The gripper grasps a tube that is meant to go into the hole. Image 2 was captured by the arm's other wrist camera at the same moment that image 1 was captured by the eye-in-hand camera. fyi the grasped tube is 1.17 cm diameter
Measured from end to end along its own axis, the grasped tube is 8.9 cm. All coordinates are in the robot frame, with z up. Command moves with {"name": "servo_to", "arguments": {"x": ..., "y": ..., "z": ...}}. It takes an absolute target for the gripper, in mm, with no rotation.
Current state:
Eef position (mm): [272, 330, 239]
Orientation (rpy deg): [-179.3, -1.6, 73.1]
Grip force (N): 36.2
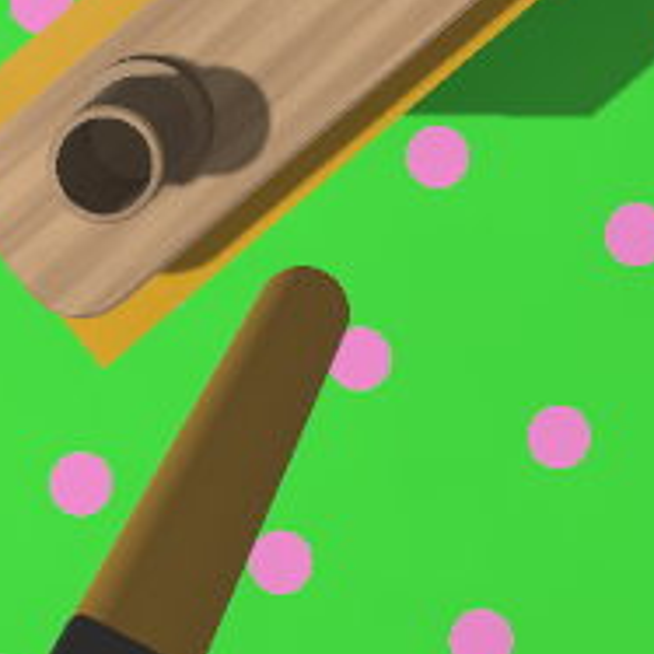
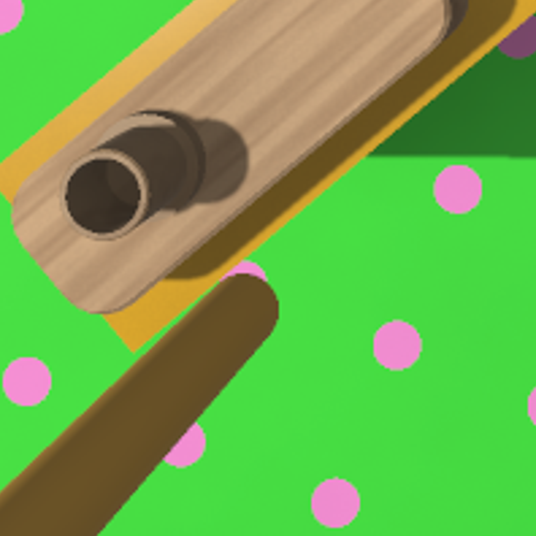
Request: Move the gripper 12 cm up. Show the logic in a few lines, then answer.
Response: Now at [272, 330, 239]
Move by [0, 0, 120]
x: 272 + 0 = 272
y: 330 + 0 = 330
z: 239 + 120 = 359
Answer: {"name": "servo_to", "arguments": {"x": 272, "y": 330, "z": 359}}
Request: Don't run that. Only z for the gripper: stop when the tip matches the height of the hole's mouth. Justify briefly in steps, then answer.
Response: Now at [272, 330, 239]
Move by [0, 0, -11]
x: 272 + 0 = 272
y: 330 + 0 = 330
z: 239 - 11 = 228
Answer: {"name": "servo_to", "arguments": {"x": 272, "y": 330, "z": 228}}
